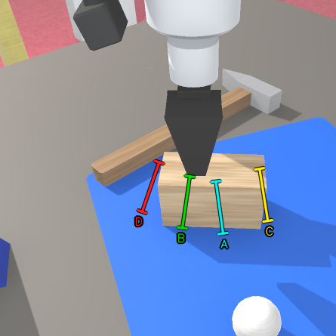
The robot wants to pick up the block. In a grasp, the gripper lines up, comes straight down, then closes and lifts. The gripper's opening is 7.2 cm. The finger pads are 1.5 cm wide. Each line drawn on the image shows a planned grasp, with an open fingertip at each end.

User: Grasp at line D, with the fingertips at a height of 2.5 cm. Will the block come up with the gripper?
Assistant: No.
